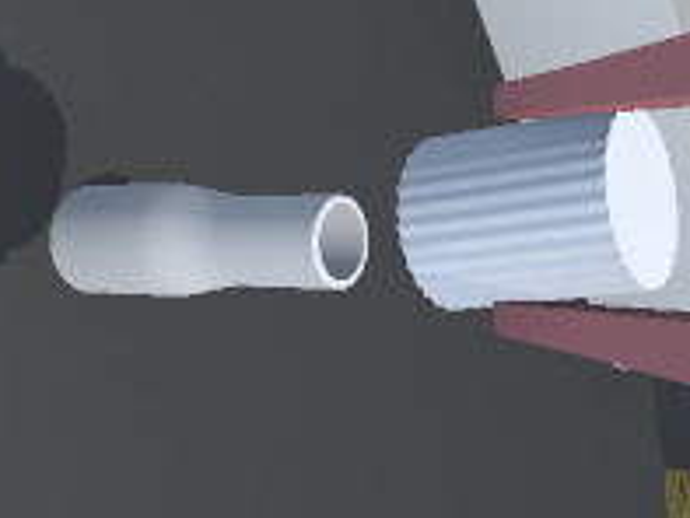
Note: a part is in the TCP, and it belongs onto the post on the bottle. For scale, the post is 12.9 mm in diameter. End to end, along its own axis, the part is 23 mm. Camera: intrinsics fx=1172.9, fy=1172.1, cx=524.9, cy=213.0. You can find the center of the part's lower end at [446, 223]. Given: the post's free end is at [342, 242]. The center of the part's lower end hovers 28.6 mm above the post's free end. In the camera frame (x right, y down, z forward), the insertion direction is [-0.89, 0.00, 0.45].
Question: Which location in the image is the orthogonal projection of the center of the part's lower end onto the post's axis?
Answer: [531, 244]
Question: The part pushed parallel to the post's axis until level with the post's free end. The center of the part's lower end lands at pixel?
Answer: [240, 222]
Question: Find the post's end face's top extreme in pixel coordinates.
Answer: [343, 194]
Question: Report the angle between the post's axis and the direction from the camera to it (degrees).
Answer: 54.6
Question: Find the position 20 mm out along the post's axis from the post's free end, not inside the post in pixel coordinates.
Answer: [471, 243]
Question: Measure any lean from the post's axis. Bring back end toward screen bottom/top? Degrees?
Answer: Toward screen bottom, 6.8°
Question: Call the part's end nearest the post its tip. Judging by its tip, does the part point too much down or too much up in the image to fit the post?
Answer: down
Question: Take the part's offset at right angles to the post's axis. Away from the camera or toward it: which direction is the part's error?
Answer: Toward the camera.
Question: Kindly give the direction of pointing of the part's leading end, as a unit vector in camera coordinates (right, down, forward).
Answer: [-0.88, 0.12, 0.46]
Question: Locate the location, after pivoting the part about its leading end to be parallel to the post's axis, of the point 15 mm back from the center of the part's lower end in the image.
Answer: [571, 223]
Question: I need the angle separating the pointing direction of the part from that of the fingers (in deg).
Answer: 21.4
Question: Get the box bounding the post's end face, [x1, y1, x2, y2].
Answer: [313, 194, 369, 289]
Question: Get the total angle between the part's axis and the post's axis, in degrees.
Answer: 6.9
